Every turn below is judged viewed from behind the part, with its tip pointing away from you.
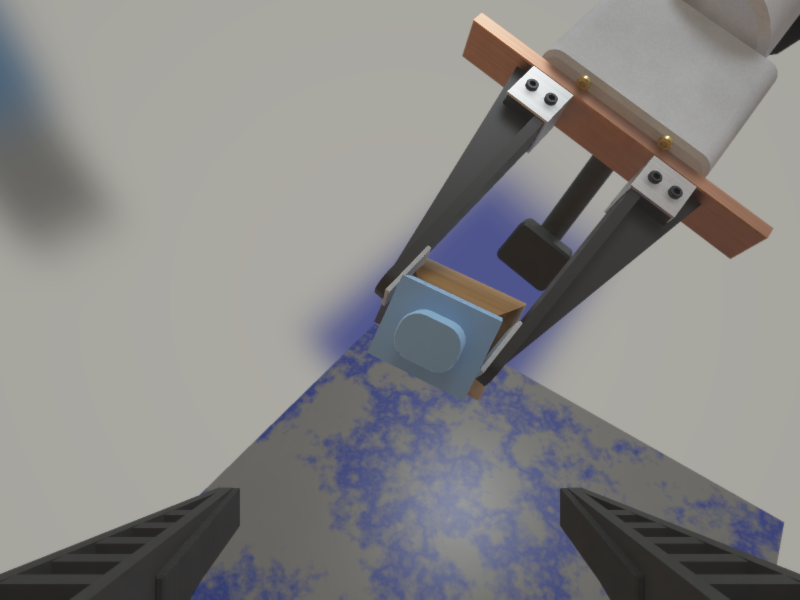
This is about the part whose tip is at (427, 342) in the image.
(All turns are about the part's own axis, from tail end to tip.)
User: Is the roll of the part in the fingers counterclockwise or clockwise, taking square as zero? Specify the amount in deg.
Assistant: Clockwise, 15 degrees
